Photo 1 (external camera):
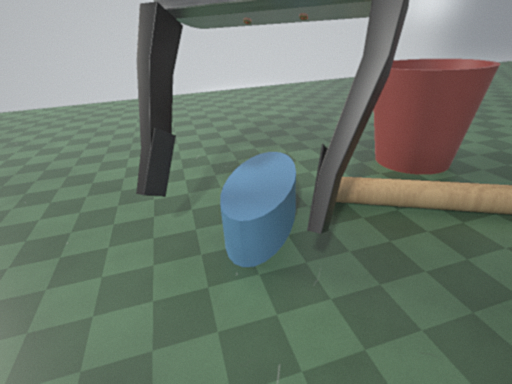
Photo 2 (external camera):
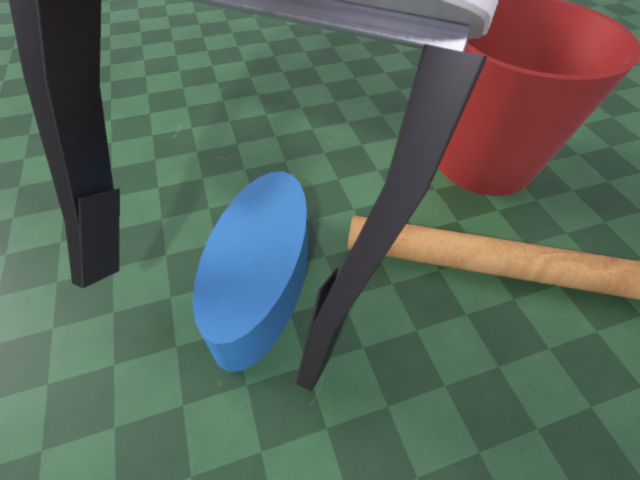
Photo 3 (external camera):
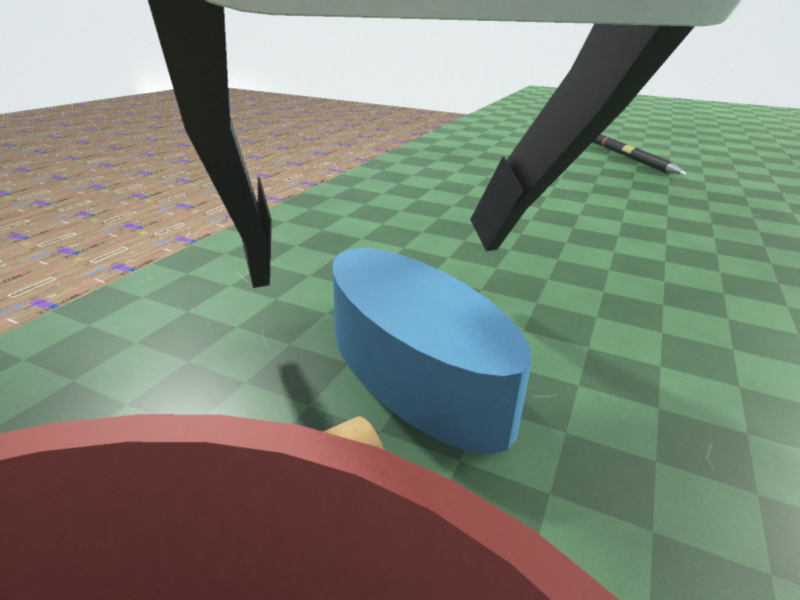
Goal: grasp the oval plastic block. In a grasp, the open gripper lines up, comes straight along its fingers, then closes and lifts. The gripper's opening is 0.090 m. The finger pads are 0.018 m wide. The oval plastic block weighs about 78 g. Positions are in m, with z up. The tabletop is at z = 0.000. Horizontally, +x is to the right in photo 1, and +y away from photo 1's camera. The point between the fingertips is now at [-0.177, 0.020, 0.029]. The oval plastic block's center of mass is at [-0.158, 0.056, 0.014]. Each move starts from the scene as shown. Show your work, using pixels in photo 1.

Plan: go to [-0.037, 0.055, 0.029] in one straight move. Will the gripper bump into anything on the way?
Path of the gripper's tip: [224, 210] to [462, 169]
Height above the table: 0.029 m to 0.029 m
After 0.036 m, a finger hits the oval plastic block at [227, 180].
Answer: Yes.

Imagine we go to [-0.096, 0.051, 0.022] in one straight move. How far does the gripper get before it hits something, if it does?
Path of the gripper's tip: [224, 210] to [363, 188]
Height above the table: 0.029 m to 0.022 m
After 0.039 m, a finger hits the oval plastic block at [230, 175].
Answer: About 0.039 m

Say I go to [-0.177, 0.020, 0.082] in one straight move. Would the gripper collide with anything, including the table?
Path of the gripper's tip: [224, 210] to [211, 104]
Height above the table: 0.029 m to 0.082 m
Nothing is in the way.
Answer: No

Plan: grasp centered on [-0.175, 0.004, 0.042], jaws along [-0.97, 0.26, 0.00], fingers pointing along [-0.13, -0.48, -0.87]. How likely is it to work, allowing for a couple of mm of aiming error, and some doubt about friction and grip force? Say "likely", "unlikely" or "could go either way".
Open fingertips: [133, 196] and [328, 214]
Their height above the table: 0.042 m
Way in: clear.
Between the pads: nothing. They close 0.018 m to the side of it.
Answer: unlikely

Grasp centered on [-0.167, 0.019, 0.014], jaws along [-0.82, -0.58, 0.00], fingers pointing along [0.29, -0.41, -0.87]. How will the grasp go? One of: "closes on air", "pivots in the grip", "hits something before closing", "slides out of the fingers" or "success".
Open fingertips: [163, 271] and [308, 206]
Their height above the table: 0.014 m
Way in: a finger hits the oval plastic block at [290, 174].
Answer: hits something before closing
